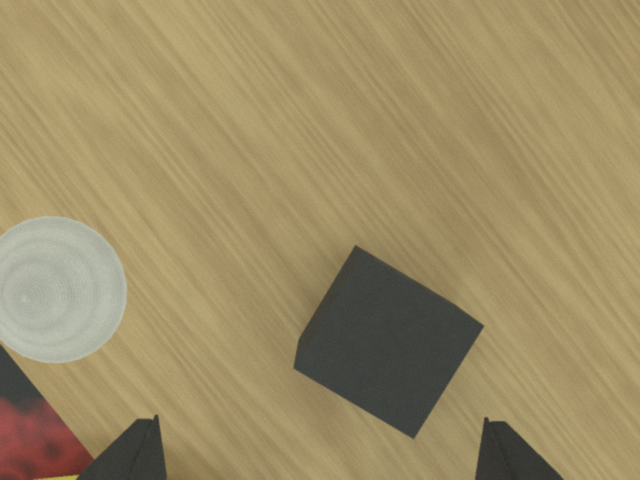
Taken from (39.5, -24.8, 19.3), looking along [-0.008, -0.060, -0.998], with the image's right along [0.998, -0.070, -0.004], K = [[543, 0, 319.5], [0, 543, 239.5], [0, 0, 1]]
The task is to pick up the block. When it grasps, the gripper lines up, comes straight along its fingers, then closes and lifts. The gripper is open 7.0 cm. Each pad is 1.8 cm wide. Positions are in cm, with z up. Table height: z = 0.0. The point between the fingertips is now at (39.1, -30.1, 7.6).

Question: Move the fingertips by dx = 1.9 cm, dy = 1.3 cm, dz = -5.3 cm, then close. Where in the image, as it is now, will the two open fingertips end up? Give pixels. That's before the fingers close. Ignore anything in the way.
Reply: (268, 327) and (490, 328)

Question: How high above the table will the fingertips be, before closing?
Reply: 2.3 cm

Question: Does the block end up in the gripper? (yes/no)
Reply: yes
